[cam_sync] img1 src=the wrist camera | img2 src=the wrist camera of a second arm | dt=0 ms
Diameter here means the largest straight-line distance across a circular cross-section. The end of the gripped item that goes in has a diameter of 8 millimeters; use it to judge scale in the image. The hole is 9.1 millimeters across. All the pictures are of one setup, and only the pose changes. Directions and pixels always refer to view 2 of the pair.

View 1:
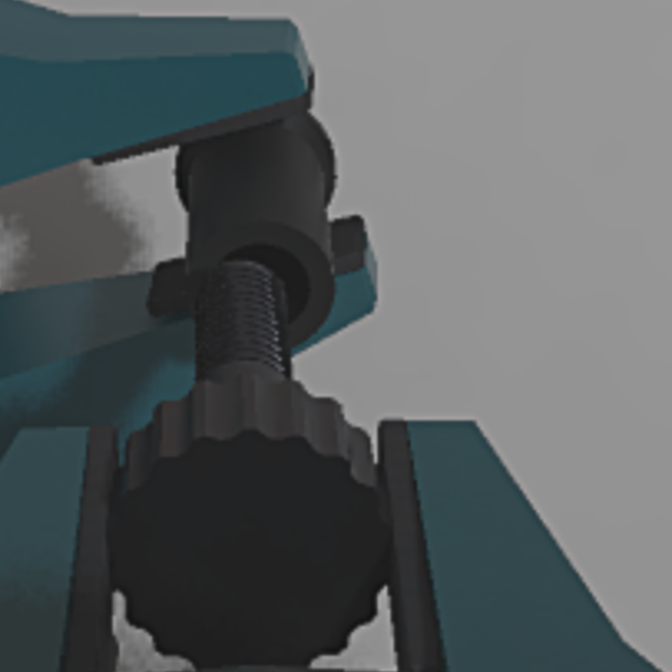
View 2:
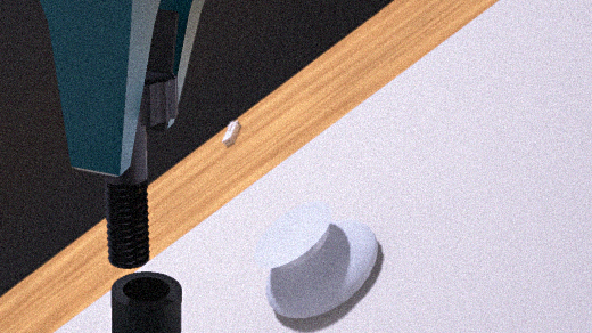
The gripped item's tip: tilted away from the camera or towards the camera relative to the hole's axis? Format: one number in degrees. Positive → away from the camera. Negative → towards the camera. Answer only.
-1.2
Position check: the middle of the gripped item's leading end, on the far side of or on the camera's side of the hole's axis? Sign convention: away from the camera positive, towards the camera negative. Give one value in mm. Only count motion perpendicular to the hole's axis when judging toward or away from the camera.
-1
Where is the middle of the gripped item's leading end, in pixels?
[129, 259]

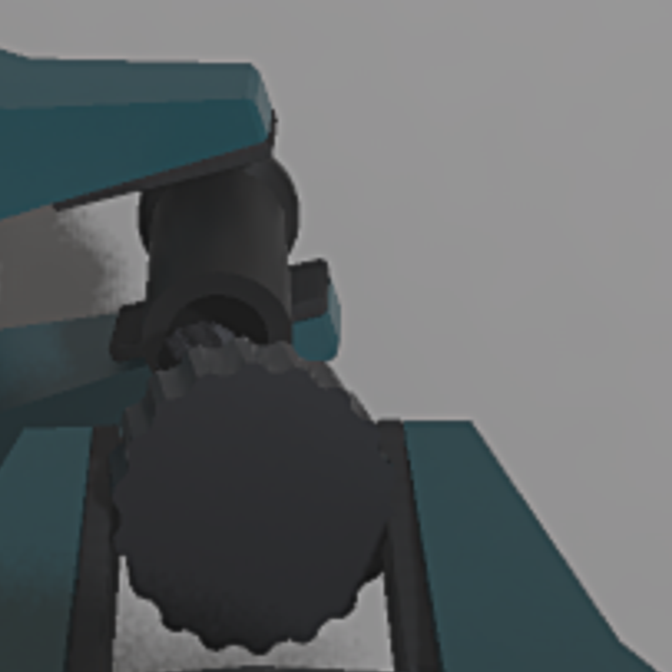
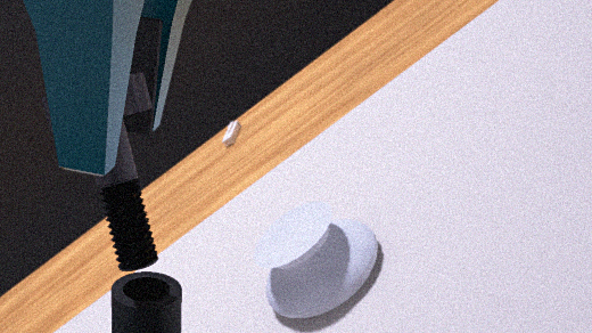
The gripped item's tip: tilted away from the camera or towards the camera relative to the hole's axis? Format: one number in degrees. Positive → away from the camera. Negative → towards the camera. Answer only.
-12.6
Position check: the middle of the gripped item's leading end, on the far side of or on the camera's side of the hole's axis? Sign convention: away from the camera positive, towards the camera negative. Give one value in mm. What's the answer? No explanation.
-1
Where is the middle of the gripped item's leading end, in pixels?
[139, 264]

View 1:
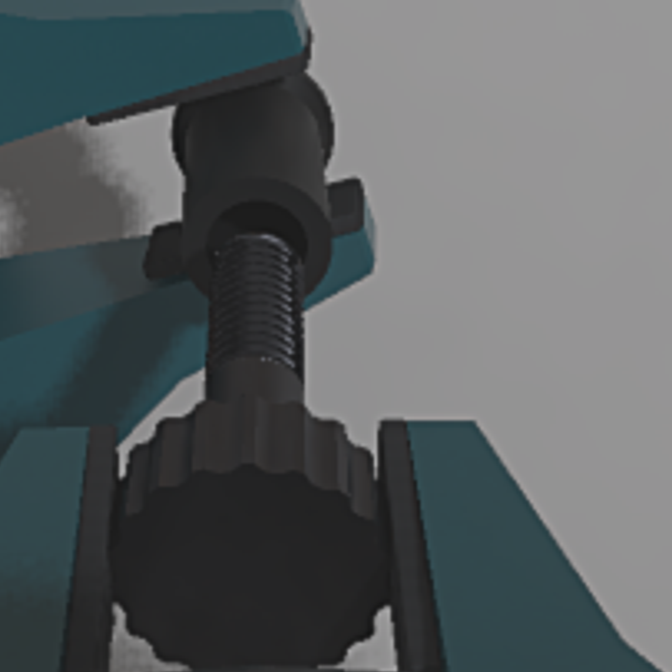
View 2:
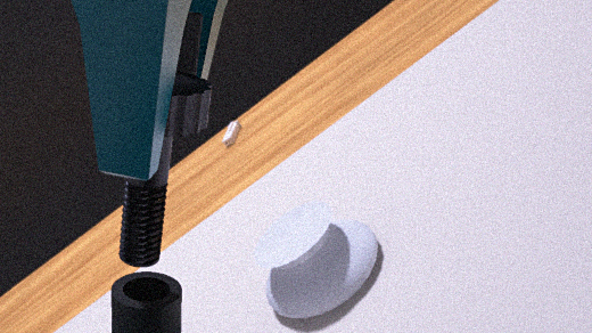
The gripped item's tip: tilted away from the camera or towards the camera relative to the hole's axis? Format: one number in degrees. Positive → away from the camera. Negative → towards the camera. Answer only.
+3.7
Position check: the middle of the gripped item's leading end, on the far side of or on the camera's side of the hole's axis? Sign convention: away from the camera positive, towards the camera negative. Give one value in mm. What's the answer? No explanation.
0
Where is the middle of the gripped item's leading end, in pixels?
[139, 257]

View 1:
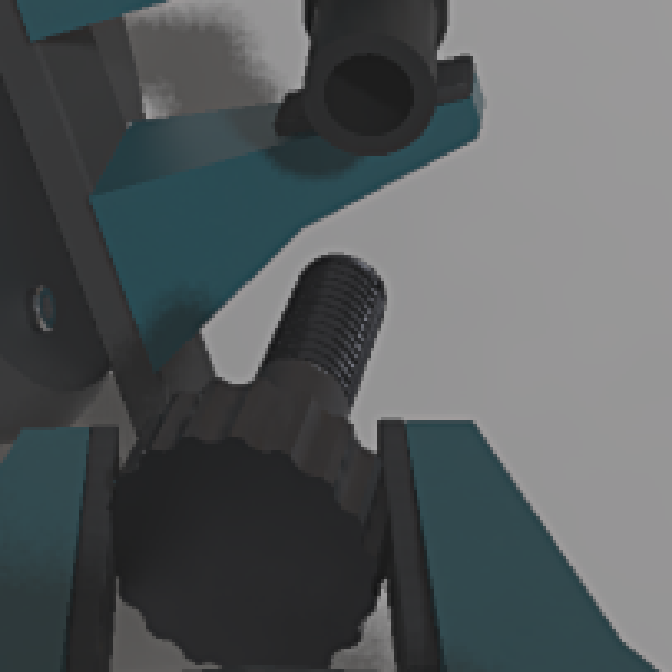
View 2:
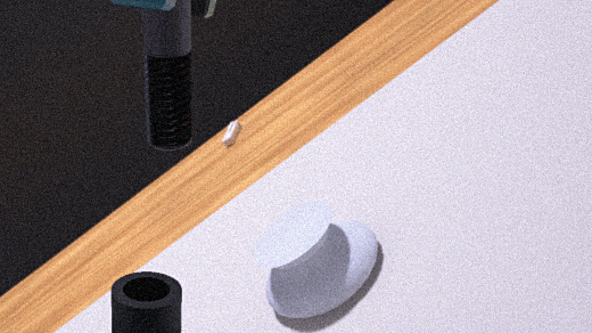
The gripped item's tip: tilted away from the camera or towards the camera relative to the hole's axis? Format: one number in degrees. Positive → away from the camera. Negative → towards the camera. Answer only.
+8.9
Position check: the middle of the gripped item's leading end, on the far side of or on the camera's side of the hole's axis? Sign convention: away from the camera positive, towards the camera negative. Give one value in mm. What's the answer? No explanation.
-2
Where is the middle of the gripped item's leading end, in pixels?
[169, 140]

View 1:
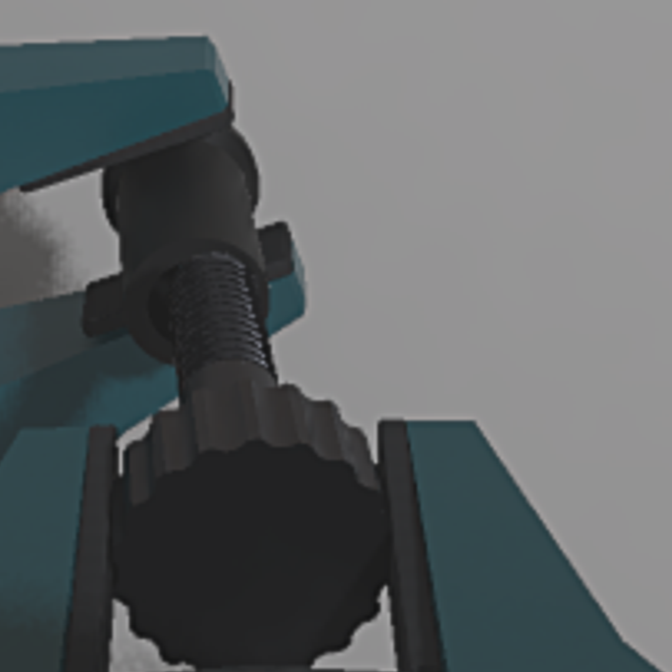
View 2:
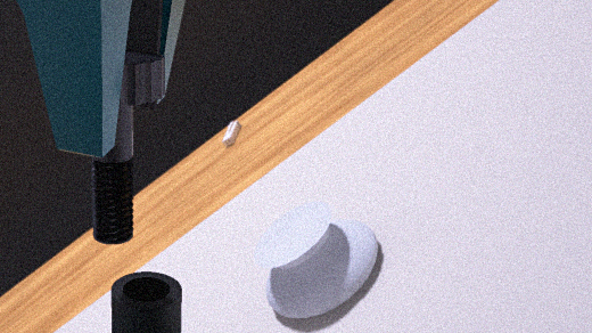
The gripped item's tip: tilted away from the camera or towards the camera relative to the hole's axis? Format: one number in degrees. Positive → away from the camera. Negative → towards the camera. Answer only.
0.0
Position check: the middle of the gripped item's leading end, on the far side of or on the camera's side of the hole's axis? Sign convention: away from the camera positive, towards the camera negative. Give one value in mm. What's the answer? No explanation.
+3
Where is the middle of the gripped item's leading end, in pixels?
[113, 236]

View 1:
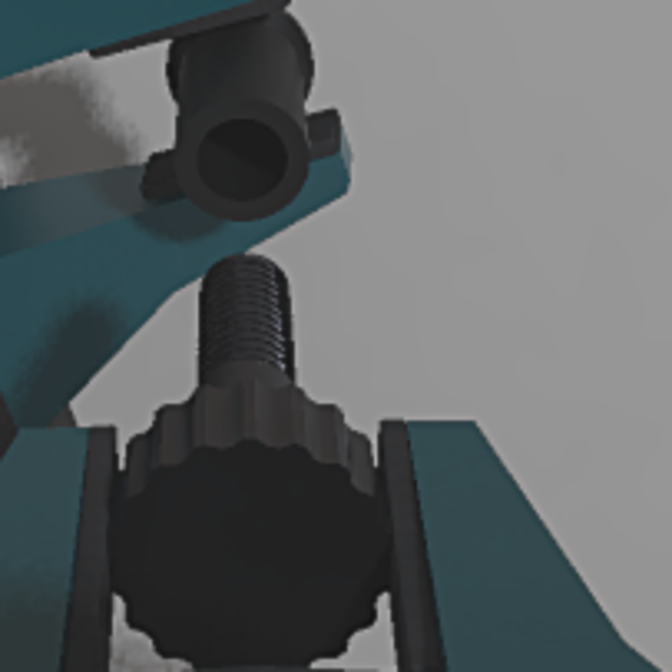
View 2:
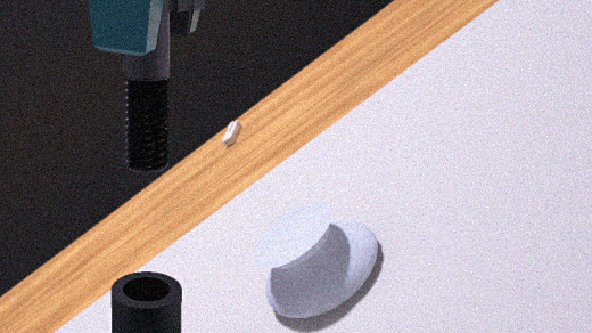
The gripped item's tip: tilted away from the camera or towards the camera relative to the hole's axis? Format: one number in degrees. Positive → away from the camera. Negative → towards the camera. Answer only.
0.0
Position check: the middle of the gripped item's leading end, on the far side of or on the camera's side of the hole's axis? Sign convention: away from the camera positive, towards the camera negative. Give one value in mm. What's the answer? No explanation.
0
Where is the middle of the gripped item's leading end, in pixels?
[146, 165]
